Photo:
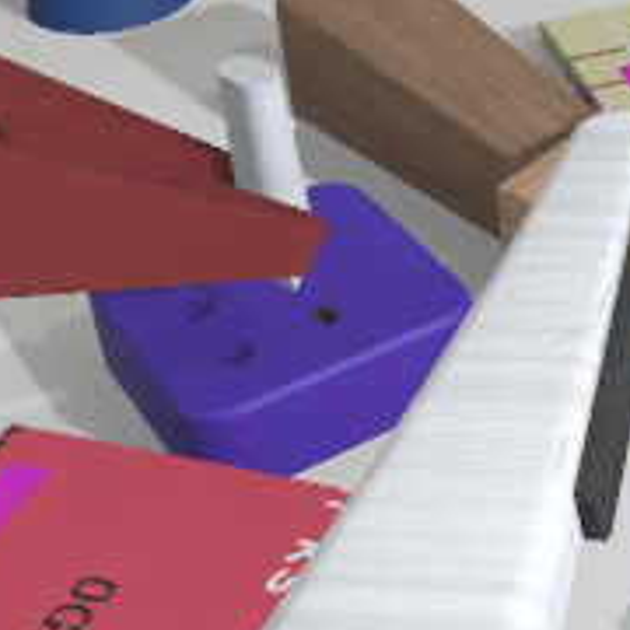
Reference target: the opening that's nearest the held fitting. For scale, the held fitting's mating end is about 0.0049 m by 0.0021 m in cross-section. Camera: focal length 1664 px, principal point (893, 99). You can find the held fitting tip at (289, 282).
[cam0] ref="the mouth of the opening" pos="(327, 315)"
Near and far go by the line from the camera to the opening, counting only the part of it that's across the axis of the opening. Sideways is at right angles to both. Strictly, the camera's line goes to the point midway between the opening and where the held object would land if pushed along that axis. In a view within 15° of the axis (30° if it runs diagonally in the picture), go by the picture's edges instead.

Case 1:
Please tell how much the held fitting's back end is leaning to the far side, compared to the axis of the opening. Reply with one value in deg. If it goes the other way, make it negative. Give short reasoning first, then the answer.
If it were straight, the held fitting would be seen about 55° from end-on
It's seen about 52° from end-on
Its back end leans 55 - 52 = 3° to the near side, so its tip points to the far side
So: -3
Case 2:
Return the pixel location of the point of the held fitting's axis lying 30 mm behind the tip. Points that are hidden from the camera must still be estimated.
(257, 118)
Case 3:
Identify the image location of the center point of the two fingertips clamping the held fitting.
(286, 221)
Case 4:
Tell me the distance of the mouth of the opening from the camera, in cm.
27.8 cm
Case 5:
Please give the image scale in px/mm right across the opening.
6.8
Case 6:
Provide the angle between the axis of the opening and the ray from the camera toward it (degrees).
54°
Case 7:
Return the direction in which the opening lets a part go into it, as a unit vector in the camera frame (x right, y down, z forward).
[-0.03, 0.86, 0.50]
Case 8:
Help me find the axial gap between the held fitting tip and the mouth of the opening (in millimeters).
8.9 mm
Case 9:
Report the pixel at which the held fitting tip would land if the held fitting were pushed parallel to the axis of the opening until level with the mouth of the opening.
(297, 328)
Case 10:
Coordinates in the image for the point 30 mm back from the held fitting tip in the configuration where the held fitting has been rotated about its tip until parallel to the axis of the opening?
(257, 112)
